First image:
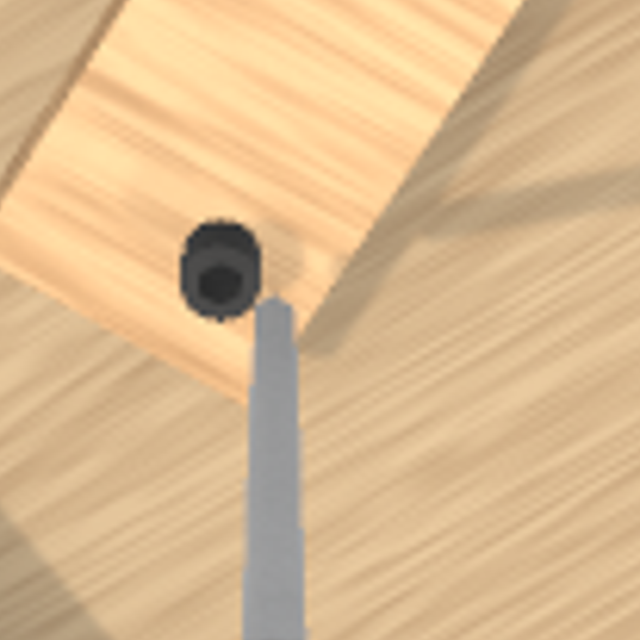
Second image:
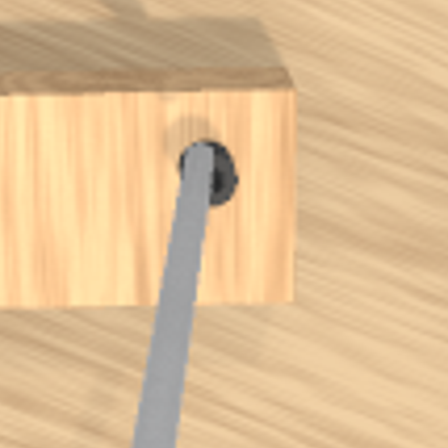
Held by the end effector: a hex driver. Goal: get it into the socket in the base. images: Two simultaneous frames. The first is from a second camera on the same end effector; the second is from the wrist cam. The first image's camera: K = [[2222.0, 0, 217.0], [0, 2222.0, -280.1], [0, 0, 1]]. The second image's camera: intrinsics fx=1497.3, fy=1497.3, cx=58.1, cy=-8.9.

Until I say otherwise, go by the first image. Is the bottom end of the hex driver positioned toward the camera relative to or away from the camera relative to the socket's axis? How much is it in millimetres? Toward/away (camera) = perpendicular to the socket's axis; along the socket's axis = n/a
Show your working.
The first image: leading end at (274, 315), socket at (220, 284)
The second image: leading end at (200, 154), socket at (209, 181)
Let g be the gap along the axis, d the offset away from the first image's camera, and s the offset to the right in the first image
s ≈ 4.7 mm
In the first image it looks 2.3 mm out along the axis: 0.44 g + 0.9 d - 0.02 s = 2.3
In the second image it looks -3.3 mm out along the axis: 0.36 g - 0.28 d - 0.89 s = -3.3
Solving: g = 3.3 mm, d = 1.1 mm
=> 1.1 mm away

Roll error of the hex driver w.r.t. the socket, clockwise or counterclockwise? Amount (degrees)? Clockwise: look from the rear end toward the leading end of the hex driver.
Unclear from this view: probably between 29 degrees clockwise and 5 degrees counterclockwise. I'd look again from closer, or from another side.

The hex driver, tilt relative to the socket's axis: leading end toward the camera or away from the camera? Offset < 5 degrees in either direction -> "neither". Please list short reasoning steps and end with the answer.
If it were straight, the hex driver would be seen about 27° from end-on
It's seen about 17° from end-on
Its rear end leans 27 - 17 = 10° toward the camera, so its leading end points away from the camera
=> Away
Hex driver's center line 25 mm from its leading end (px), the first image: (274, 419)
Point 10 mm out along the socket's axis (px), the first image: (217, 340)
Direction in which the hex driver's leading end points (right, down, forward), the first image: [0.03, -0.03, 1.00]
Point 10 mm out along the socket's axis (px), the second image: (216, 211)
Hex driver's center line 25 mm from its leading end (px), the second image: (184, 254)
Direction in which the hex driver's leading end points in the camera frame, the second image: [0.16, -0.32, 0.94]
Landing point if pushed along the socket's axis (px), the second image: (198, 145)
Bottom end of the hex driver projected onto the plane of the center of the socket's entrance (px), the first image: (274, 297)

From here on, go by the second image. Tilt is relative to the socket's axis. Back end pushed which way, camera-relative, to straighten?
Toward the camera.

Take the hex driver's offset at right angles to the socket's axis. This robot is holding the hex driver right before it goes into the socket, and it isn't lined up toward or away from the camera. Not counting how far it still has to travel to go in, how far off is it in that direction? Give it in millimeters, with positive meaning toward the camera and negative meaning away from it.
+4.8 mm

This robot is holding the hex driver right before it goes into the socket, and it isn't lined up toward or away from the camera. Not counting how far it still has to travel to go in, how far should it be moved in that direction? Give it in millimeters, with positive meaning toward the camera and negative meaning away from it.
-4.8 mm
